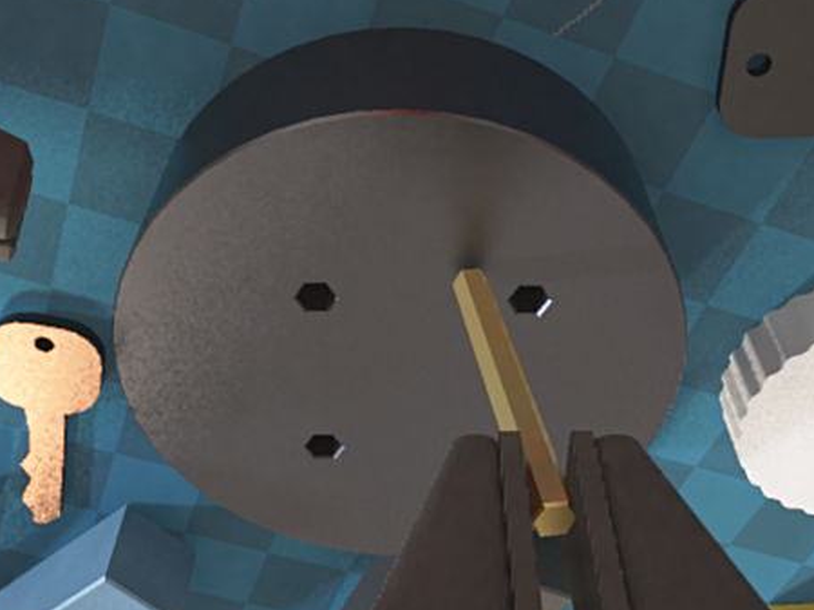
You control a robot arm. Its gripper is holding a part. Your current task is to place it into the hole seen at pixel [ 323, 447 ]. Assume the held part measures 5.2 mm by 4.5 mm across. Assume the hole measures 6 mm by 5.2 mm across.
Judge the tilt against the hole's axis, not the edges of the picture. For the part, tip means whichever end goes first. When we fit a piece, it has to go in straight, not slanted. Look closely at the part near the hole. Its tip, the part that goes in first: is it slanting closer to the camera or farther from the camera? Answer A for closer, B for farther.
B

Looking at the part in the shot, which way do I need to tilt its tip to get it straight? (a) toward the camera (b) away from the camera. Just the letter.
a

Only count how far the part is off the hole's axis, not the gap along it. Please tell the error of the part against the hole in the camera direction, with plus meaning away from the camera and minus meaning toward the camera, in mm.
-35.8 mm

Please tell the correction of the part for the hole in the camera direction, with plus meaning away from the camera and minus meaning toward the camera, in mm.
+35.8 mm

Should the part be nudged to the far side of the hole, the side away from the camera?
Yes

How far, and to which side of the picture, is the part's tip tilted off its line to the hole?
7° to the left

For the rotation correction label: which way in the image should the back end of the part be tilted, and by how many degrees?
Left, 7°

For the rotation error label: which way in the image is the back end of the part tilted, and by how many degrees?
Right, 7°

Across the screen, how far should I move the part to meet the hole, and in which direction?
21.7 mm to the left
